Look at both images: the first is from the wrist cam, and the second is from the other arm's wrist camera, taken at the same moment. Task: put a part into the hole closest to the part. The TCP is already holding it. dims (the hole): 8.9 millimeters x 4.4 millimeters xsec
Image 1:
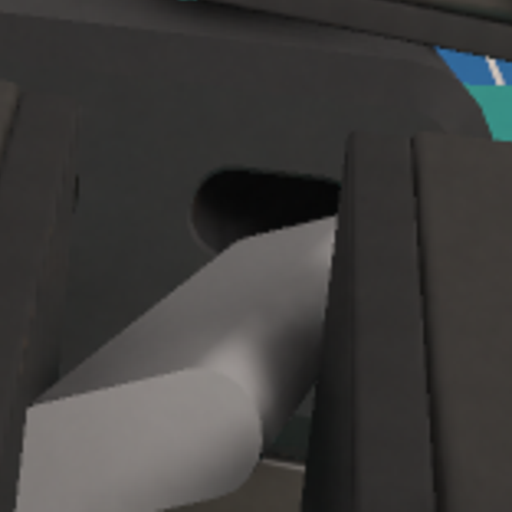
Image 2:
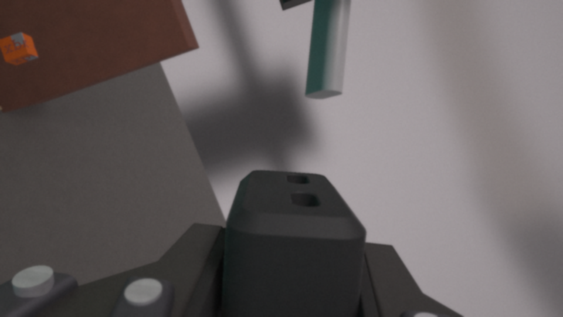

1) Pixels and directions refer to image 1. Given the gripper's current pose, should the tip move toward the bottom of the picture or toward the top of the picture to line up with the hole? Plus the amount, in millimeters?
down, 1.3 mm
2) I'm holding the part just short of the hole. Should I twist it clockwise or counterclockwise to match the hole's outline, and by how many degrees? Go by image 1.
Clockwise, 22 degrees.
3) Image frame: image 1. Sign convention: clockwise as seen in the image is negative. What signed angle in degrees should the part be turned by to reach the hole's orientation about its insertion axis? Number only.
-22
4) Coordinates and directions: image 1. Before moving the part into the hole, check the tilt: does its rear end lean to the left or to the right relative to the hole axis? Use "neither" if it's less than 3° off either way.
left
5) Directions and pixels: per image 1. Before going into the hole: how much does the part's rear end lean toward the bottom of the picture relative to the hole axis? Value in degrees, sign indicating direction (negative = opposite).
-3
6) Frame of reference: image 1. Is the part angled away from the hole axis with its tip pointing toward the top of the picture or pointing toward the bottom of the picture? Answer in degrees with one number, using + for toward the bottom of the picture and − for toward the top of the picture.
3
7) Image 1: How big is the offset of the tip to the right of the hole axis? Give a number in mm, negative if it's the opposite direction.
1.1
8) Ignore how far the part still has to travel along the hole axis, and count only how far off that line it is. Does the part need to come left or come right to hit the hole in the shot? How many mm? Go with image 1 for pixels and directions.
Left, 1.1 mm
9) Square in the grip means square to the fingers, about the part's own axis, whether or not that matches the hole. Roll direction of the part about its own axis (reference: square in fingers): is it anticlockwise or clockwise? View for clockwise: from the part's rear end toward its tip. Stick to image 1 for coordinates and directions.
anticlockwise
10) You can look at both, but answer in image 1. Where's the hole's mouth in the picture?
(276,218)
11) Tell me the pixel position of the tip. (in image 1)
(305,266)
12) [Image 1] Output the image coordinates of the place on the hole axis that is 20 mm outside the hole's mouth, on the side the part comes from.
(282,311)
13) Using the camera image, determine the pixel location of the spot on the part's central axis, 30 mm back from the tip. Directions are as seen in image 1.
(153,422)
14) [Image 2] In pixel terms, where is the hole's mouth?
(304,198)
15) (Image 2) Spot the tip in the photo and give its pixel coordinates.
(322,94)
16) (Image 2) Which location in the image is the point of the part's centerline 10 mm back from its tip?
(328,31)
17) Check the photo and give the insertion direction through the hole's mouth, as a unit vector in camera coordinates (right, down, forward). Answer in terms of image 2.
[-0.07, 0.99, 0.14]
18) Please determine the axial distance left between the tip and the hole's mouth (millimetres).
17.0 mm
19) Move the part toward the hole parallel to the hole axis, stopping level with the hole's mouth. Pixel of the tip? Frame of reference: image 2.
(313,200)
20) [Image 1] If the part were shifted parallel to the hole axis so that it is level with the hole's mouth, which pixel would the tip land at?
(296,194)
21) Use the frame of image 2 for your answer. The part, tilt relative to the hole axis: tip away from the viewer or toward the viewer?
toward
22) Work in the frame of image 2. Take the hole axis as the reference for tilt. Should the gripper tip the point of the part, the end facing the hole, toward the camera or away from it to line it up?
Away from it
